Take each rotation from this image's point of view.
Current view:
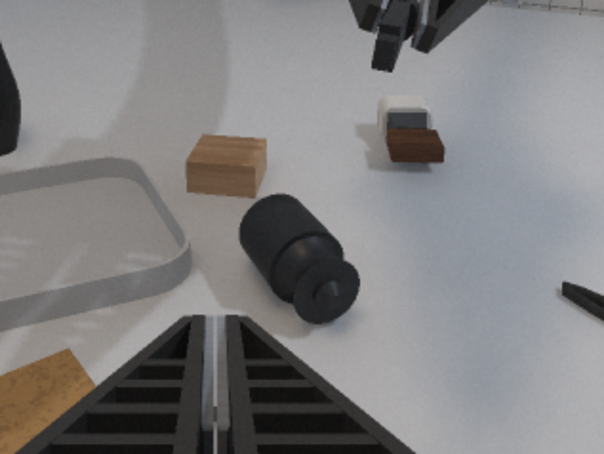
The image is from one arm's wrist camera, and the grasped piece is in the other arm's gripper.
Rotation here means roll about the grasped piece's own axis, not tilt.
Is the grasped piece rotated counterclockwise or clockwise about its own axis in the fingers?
counterclockwise
